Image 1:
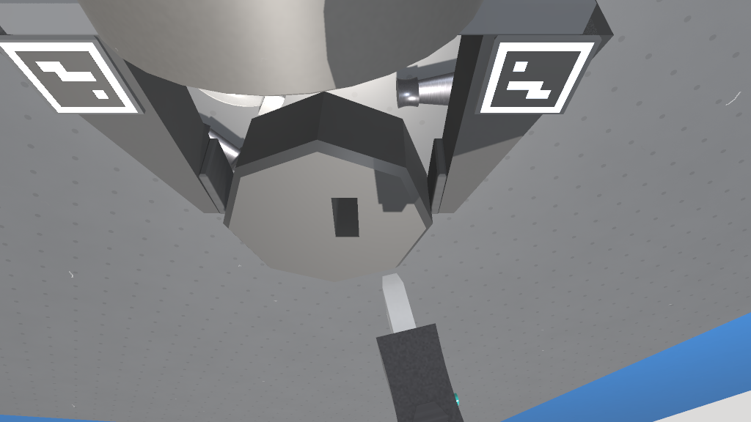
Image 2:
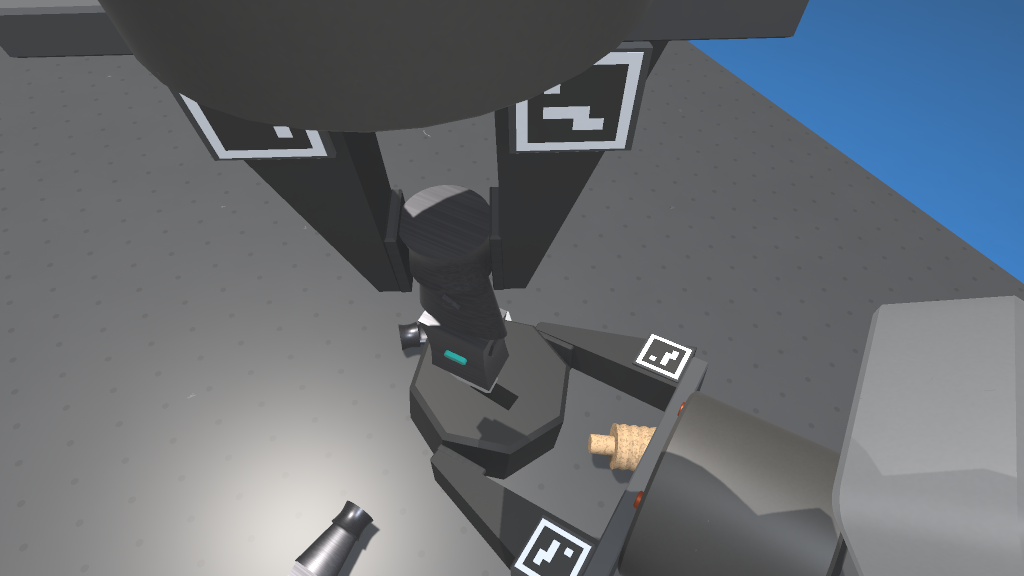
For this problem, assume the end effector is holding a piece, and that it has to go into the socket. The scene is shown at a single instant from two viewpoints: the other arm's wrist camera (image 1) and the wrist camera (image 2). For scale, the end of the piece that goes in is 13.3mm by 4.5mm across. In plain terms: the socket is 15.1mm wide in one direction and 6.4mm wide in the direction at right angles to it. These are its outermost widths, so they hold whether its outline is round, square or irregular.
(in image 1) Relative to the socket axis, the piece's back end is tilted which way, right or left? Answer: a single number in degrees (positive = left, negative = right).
-12
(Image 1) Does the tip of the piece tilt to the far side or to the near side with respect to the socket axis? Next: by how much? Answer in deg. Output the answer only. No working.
1° to the near side
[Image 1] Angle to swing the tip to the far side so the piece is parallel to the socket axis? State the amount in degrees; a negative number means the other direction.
1
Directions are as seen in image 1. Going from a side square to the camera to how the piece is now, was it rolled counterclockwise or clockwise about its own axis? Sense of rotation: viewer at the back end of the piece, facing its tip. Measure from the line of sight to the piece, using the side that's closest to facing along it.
Clockwise
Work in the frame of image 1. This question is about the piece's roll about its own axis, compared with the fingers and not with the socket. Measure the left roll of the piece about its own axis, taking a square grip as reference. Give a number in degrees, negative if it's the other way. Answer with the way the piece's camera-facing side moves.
-28
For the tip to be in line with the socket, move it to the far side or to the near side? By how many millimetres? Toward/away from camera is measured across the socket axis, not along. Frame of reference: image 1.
1 mm to the near side
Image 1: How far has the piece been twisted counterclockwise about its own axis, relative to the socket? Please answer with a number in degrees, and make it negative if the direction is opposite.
6
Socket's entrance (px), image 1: (345, 218)
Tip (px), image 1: (390, 285)
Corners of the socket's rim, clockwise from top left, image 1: (331, 197), (357, 197), (359, 237), (335, 237)
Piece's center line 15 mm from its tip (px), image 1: (407, 348)
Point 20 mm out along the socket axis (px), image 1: (341, 286)
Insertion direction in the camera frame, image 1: [0.00, -0.74, 0.67]
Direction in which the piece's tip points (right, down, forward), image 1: [-0.20, -0.74, 0.64]
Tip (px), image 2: (474, 381)
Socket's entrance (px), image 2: (494, 391)
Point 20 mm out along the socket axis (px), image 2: (500, 357)
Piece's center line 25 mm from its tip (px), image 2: (467, 342)
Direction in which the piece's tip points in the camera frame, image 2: [0.02, 0.54, 0.84]
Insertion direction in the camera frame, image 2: [-0.11, 0.66, 0.74]
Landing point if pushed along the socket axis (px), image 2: (470, 413)
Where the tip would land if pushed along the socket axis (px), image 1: (389, 222)
